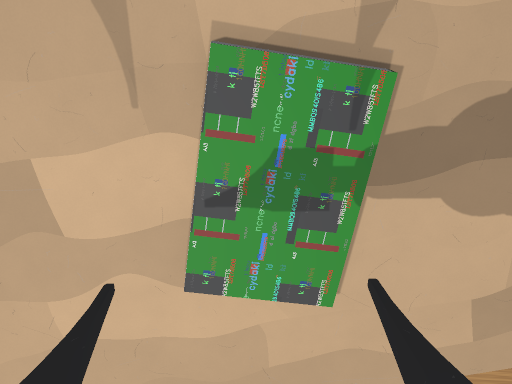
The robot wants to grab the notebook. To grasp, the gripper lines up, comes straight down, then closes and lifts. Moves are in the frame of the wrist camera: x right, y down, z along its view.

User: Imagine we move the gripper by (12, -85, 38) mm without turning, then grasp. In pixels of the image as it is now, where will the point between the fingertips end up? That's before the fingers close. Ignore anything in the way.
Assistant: (271, 90)

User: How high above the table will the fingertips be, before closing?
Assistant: 4 mm

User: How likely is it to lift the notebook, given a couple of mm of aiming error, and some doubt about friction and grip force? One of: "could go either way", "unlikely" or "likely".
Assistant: unlikely
